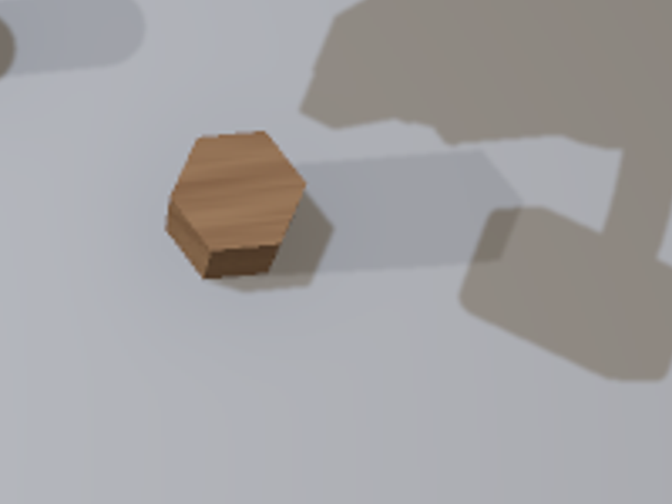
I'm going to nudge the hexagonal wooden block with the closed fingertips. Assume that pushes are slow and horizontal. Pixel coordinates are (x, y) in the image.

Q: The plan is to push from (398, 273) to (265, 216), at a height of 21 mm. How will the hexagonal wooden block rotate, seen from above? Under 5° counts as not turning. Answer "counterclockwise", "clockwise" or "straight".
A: straight
